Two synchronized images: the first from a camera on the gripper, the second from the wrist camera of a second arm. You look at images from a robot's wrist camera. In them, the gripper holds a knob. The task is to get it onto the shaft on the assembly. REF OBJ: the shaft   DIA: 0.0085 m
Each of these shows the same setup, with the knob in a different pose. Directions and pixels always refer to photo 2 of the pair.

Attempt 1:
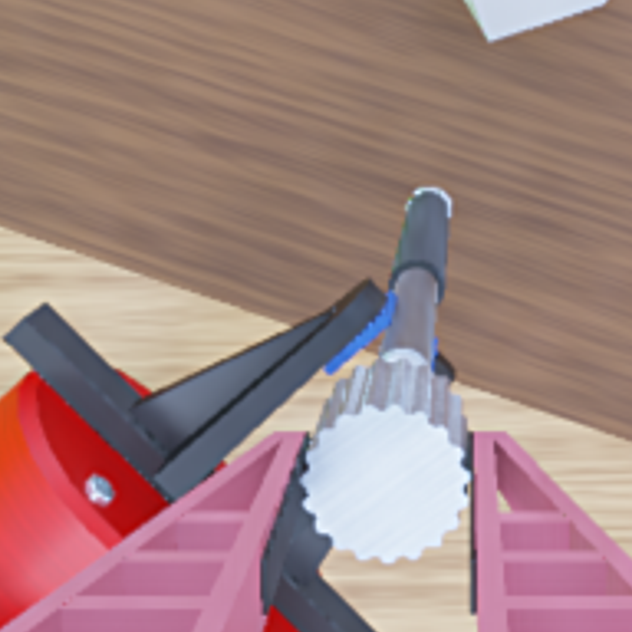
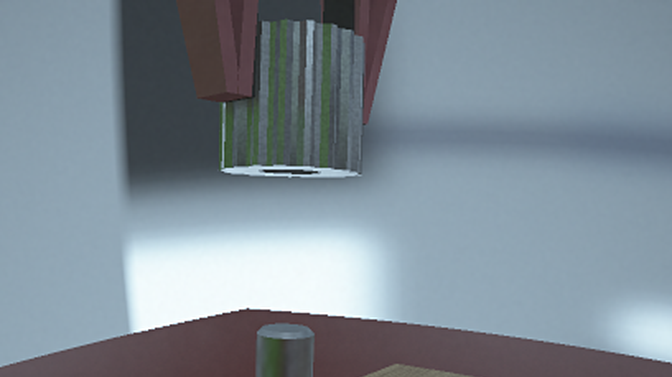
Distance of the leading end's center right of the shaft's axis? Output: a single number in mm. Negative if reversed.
0.0
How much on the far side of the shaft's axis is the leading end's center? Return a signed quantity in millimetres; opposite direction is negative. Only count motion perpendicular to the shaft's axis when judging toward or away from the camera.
0.0
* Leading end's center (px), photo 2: (290, 171)
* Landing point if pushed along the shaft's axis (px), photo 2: (285, 327)

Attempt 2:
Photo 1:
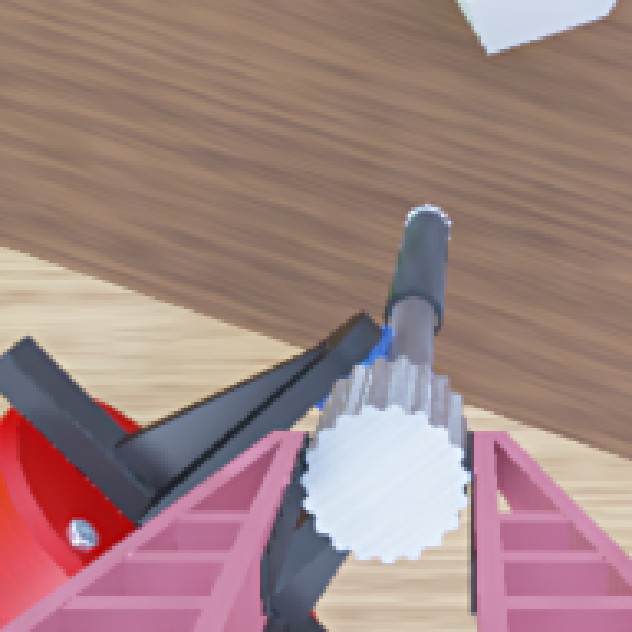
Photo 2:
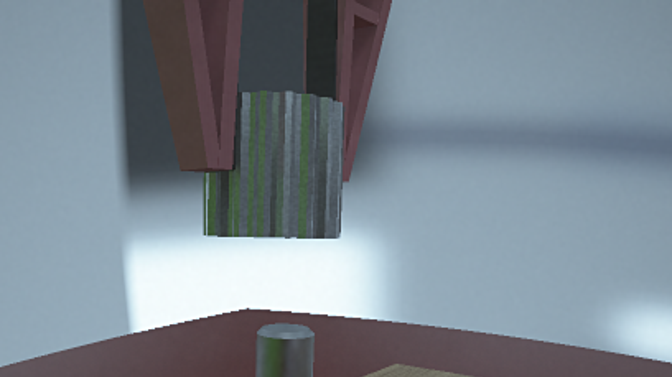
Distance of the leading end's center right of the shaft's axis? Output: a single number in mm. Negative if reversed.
-2.4
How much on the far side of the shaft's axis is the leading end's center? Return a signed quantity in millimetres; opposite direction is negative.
2.5
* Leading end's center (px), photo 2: (271, 235)
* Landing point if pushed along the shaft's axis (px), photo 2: (269, 324)

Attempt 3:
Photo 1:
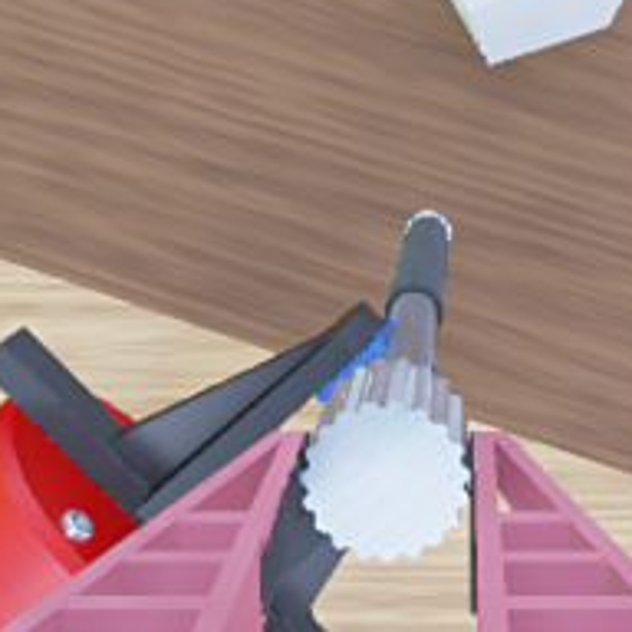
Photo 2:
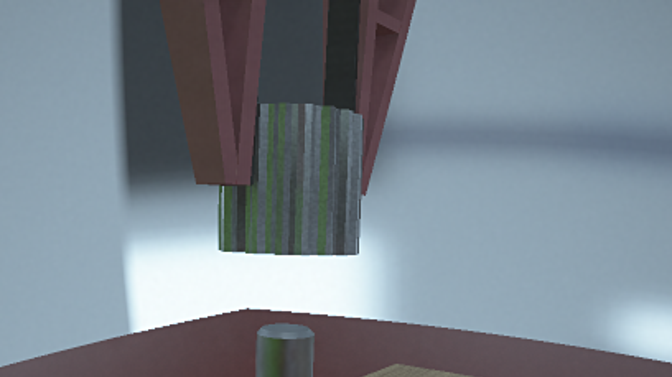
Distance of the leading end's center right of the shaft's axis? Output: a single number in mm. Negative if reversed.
0.1
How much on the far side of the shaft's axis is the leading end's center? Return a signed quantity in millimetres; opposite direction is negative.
-0.1
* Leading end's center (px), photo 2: (288, 251)
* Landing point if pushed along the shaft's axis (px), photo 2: (286, 328)

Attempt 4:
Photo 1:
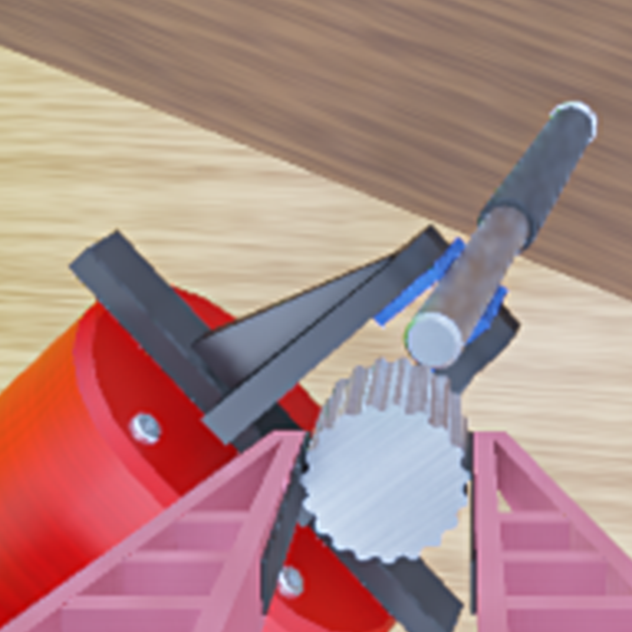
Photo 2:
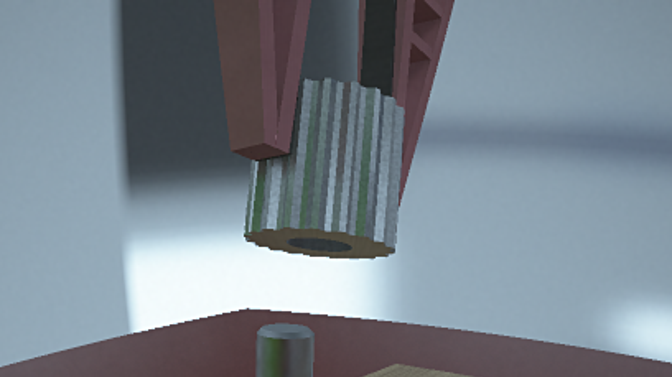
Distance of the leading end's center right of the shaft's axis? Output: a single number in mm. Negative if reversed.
4.3
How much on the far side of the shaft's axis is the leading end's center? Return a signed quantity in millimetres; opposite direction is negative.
-6.4
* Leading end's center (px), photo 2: (319, 244)
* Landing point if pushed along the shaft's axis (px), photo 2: (315, 337)

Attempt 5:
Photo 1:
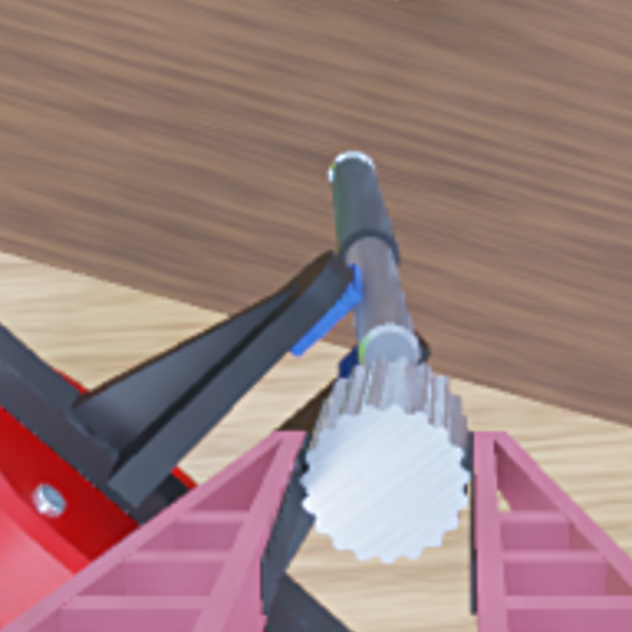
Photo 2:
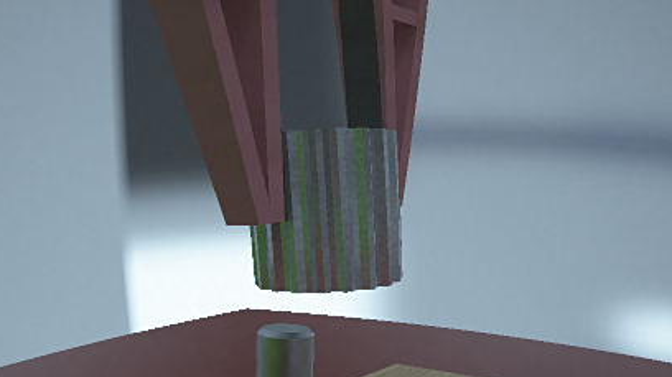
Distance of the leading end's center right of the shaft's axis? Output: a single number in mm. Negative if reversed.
5.7
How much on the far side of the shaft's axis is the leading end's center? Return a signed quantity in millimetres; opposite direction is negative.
-5.0
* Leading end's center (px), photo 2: (328, 279)
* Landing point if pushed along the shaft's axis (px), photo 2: (326, 336)

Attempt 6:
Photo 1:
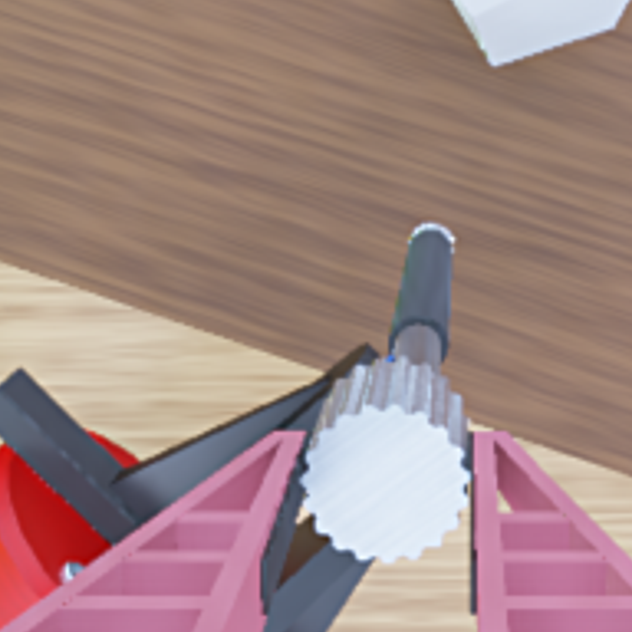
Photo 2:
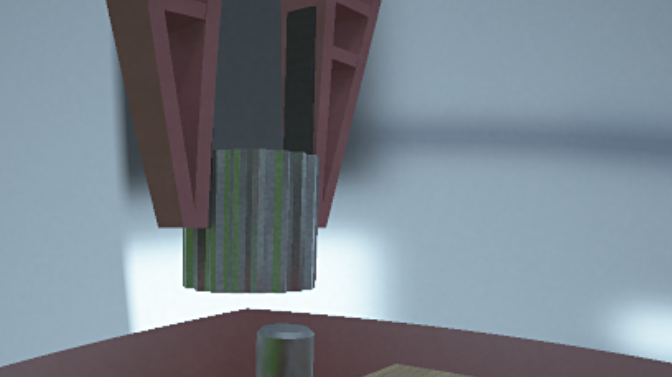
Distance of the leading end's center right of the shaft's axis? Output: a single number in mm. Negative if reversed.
-5.5
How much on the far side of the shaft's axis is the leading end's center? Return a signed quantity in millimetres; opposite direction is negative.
4.1
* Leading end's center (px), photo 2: (249, 285)
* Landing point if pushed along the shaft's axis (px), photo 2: (248, 322)
